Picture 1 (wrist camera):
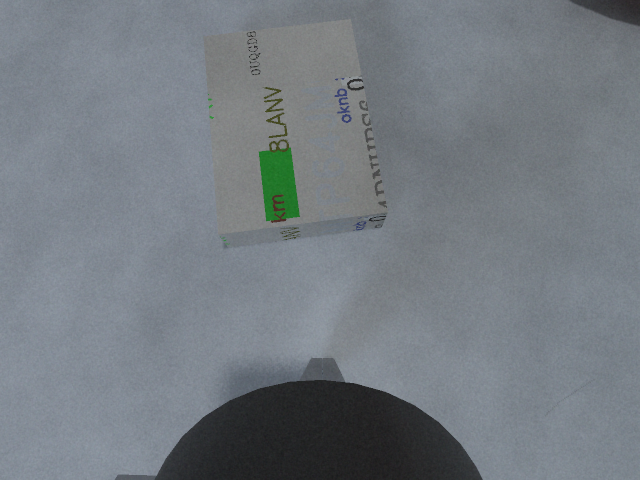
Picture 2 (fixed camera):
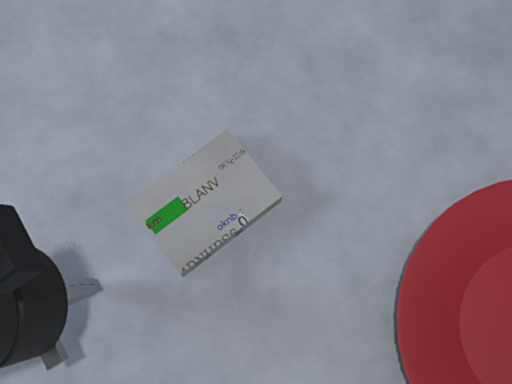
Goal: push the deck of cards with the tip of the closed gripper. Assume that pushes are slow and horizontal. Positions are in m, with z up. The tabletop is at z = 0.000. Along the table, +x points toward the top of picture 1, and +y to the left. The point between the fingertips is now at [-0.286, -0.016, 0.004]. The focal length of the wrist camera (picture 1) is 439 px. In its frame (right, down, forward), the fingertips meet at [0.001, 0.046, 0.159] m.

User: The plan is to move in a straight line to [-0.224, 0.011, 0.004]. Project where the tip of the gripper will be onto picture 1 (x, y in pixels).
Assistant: [254, 205]

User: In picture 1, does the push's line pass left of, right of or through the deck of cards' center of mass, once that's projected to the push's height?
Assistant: Left of it

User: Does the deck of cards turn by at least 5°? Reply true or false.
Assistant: true

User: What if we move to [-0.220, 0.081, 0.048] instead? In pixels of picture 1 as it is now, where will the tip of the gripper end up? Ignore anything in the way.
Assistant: [11, 142]
